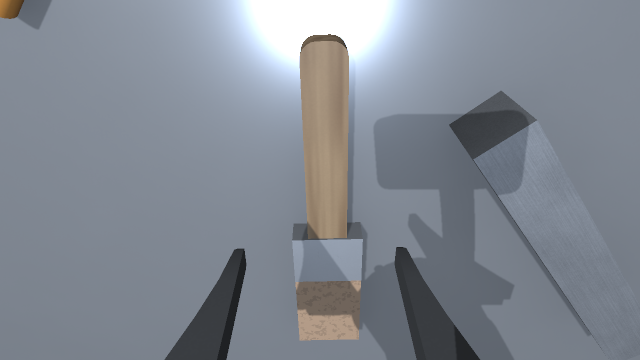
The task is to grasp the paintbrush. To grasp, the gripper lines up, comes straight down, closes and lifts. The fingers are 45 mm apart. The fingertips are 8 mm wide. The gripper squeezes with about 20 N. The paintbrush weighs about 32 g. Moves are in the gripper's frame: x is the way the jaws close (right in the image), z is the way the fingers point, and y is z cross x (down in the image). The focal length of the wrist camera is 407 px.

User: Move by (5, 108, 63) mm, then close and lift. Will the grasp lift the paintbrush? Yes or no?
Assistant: Yes

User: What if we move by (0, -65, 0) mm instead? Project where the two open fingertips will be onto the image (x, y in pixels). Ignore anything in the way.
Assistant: (215, 30) and (420, 28)

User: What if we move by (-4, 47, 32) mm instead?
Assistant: (259, 291) and (365, 290)

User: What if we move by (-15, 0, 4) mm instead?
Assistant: (199, 247) and (345, 246)

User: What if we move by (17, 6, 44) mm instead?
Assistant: (304, 193) and (417, 192)
